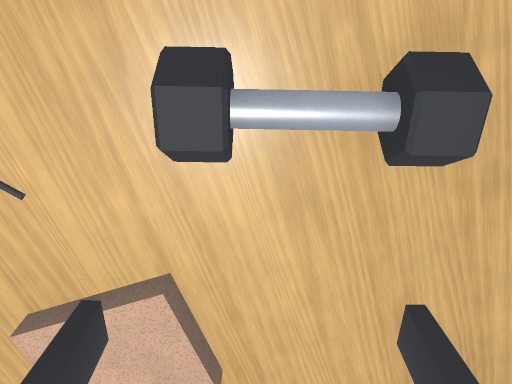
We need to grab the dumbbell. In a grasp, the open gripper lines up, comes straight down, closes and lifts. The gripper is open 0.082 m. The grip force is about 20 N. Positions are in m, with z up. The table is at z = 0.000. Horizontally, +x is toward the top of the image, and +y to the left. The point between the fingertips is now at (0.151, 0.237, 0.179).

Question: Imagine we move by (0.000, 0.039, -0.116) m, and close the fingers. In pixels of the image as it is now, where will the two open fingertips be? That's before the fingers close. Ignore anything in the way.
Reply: (113, 170) and (258, 172)

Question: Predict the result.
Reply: The fingers miss it, and close on air.
